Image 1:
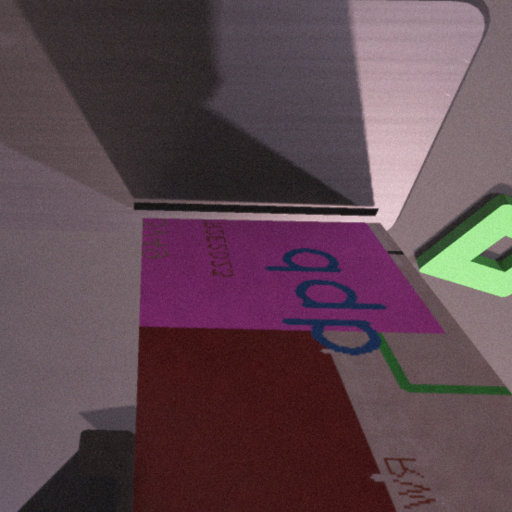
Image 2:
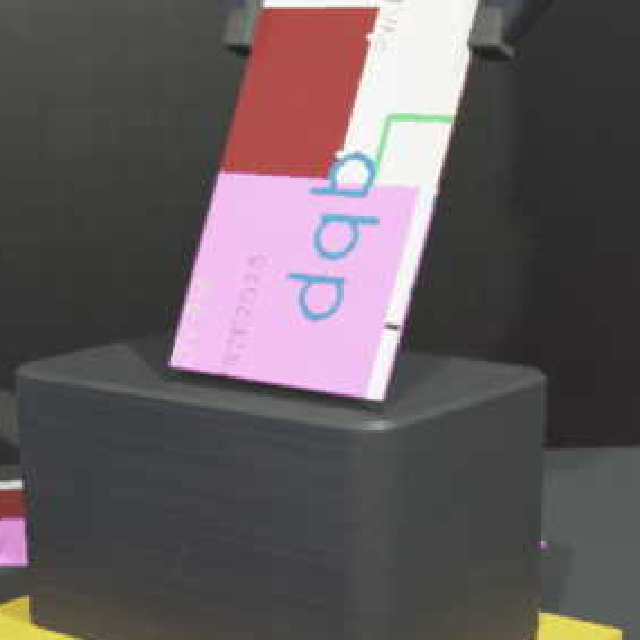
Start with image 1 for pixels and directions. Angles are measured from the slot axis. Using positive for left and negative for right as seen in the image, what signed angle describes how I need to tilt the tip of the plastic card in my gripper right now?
-6°

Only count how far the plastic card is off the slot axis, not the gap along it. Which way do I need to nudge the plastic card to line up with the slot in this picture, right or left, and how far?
Left, 1.0 mm

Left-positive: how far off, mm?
-1.0 mm

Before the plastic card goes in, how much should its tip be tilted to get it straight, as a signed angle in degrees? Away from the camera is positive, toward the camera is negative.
-23°

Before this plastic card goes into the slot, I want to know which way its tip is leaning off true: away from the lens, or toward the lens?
Away from the lens

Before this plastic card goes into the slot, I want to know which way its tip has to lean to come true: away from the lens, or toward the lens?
Toward the lens

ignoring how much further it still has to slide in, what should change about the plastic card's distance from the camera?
make it closer

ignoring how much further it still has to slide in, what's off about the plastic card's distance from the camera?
it's too far

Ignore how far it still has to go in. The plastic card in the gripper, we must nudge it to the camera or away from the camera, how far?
To the camera, 1.3 mm.
